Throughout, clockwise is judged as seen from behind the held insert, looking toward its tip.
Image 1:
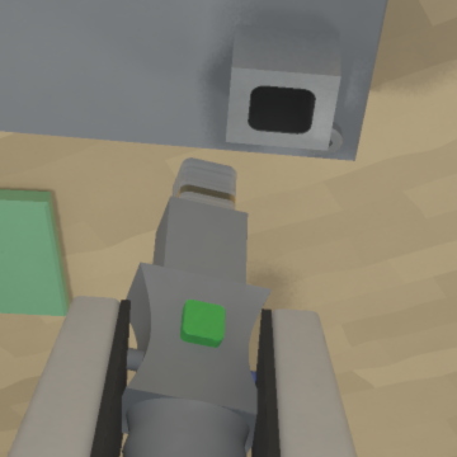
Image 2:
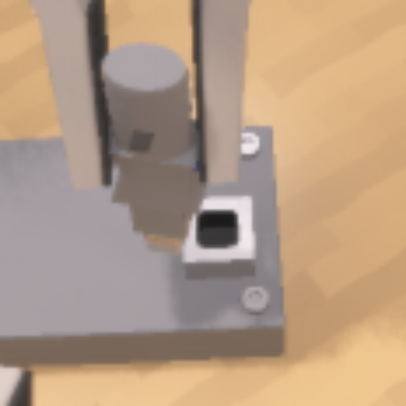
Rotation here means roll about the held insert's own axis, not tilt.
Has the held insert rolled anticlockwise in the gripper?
No
